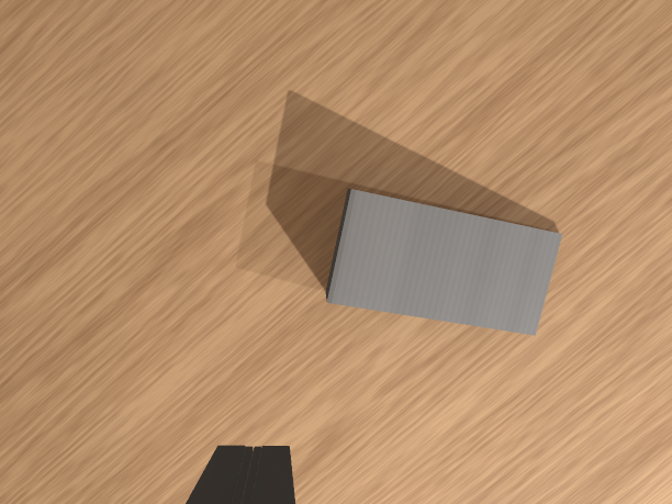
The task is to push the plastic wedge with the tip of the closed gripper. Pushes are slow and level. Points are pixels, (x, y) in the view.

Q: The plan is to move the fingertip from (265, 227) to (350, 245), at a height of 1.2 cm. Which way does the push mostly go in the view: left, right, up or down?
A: right

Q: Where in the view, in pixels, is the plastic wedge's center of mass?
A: (418, 259)

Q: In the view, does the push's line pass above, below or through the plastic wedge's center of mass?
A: Through it

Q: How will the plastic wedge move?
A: It slides along with almost no turn.
